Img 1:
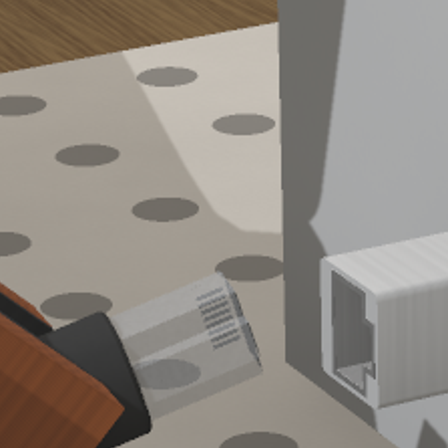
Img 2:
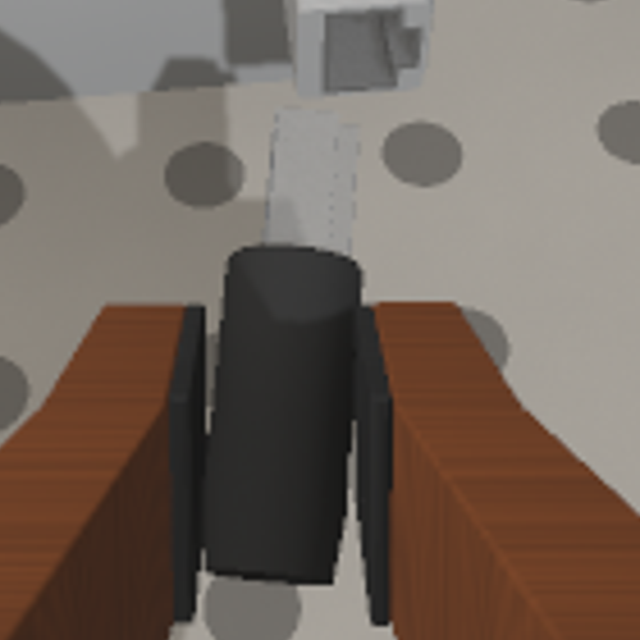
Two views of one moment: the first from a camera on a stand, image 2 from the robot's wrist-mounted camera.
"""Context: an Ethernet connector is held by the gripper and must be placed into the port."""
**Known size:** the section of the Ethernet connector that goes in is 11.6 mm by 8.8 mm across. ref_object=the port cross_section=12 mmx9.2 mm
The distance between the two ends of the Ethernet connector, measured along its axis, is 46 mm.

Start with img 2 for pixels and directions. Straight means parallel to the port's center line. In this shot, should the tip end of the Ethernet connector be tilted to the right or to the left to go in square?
It should be tilted to the left.

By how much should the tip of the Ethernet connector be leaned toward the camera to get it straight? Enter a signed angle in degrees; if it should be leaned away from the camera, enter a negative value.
-16°

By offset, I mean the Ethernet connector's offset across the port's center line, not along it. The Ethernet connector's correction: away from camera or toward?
Away from the camera.

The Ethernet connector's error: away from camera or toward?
Toward the camera.

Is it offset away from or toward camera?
Toward

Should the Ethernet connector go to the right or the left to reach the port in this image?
The right

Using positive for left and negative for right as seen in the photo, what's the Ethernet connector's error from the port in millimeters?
+7.2 mm
